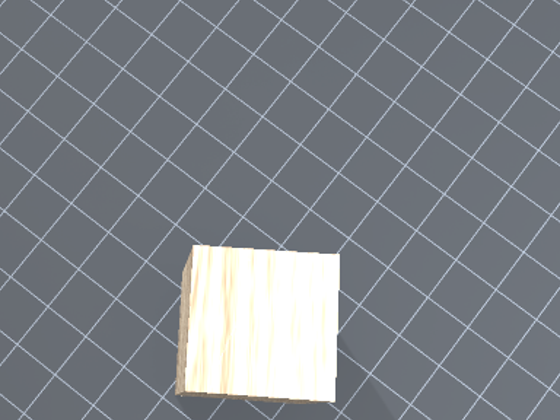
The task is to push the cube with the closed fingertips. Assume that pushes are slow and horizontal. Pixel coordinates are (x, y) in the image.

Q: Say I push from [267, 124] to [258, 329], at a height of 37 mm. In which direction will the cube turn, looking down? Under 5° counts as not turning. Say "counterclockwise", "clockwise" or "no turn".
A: no turn
